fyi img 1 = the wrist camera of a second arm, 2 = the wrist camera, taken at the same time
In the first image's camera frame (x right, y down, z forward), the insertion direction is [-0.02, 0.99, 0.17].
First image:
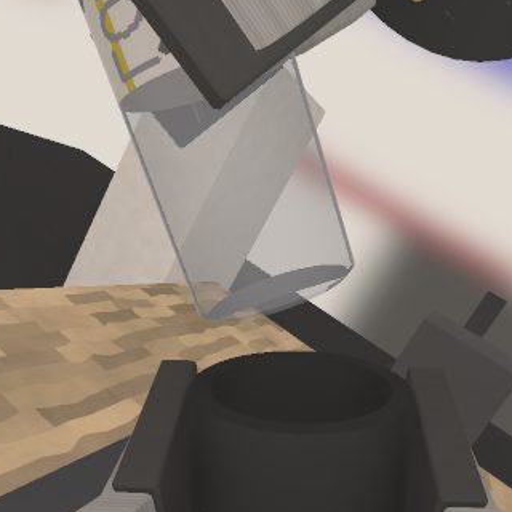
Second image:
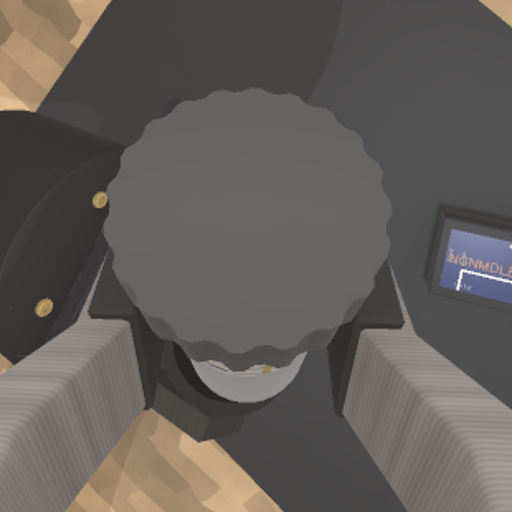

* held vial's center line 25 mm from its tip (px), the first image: (226, 137)
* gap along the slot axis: 14.2 mm

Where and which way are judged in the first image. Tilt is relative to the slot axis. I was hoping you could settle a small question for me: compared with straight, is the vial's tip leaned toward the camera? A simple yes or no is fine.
No

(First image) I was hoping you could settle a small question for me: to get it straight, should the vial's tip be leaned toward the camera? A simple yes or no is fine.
Yes
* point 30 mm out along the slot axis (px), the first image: (304, 191)

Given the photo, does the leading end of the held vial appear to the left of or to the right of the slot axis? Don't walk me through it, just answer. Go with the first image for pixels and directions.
left

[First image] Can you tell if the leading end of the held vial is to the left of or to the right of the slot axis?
left
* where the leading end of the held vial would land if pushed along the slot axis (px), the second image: (249, 328)
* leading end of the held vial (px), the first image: (277, 290)
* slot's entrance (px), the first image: (300, 383)
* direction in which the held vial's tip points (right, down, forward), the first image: [0.31, 0.92, 0.23]

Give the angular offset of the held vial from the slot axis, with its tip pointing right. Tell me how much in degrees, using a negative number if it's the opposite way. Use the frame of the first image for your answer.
19

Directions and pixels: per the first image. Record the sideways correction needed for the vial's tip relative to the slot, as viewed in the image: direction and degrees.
Left, 19°
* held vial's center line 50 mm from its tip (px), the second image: (247, 253)
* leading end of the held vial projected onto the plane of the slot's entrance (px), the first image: (276, 374)
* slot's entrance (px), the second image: (229, 338)
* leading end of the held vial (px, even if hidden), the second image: (246, 335)

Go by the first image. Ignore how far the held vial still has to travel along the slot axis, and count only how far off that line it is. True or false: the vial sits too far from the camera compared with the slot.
True

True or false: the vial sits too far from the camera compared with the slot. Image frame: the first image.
True
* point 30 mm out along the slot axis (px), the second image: (217, 358)

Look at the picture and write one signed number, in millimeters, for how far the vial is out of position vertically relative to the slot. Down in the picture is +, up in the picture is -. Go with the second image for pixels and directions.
-2.2 mm

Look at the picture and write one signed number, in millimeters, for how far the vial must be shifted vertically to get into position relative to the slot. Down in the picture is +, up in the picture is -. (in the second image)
+2.2 mm

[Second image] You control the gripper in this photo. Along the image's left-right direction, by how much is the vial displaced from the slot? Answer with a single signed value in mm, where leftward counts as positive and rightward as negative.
-5.0 mm

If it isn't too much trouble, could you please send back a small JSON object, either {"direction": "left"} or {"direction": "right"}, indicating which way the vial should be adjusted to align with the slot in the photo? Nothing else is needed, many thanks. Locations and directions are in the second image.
{"direction": "left"}
